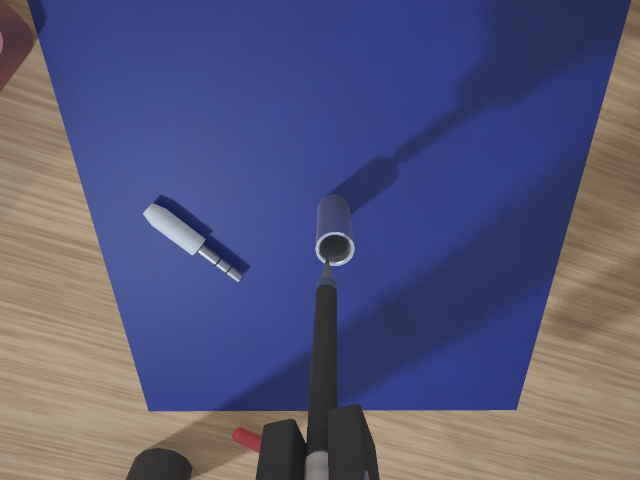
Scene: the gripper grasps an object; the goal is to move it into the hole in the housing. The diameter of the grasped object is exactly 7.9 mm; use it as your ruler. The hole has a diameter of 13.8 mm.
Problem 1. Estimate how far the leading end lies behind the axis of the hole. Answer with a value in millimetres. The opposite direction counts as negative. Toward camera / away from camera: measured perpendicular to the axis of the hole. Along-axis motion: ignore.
1.0
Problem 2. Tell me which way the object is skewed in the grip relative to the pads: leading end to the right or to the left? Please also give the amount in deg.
3.2° right
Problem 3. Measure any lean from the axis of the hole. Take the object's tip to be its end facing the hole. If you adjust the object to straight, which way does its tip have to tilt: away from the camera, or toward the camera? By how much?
Away from the camera, 3.0 degrees
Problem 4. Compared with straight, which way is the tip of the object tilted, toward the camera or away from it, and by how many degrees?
Toward the camera, 3.0°
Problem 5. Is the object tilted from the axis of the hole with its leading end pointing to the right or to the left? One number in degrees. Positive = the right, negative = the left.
1.2
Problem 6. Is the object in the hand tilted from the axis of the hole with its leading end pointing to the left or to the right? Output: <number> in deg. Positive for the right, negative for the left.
1.2
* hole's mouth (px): [335, 249]
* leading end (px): [327, 259]
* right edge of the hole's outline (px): [350, 248]
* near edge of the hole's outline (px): [334, 235]
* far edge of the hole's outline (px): [335, 262]
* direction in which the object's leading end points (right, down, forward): [0.03, -0.50, 0.87]
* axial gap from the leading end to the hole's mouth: 7.2 mm
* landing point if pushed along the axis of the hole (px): [327, 251]
